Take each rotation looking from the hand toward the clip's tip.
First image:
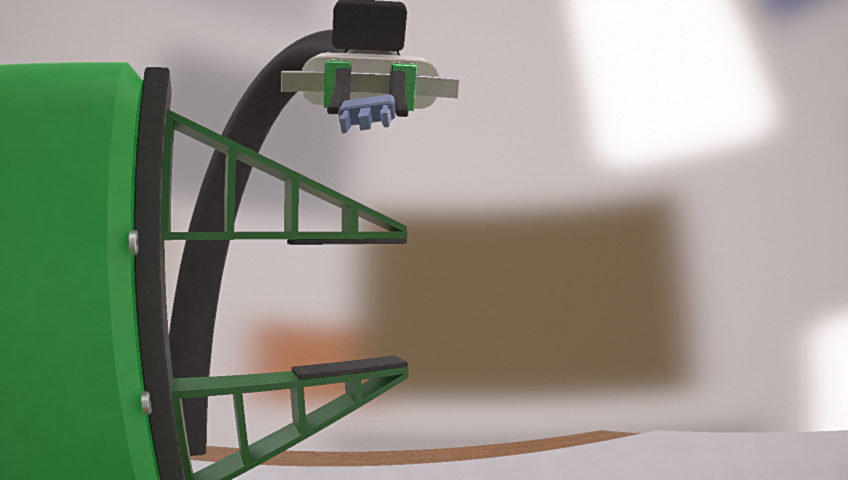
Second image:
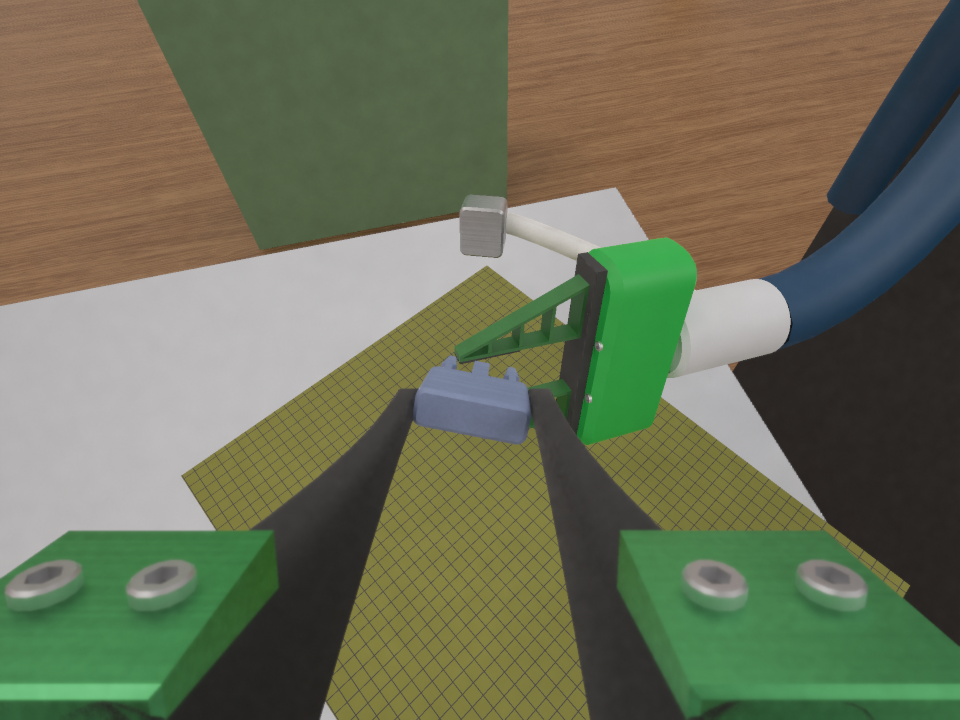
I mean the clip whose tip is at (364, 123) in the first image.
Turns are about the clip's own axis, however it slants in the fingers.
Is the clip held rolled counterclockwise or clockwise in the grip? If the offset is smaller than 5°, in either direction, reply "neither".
Clockwise
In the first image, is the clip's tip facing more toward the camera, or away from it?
Toward
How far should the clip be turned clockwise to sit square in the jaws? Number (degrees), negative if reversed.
-11
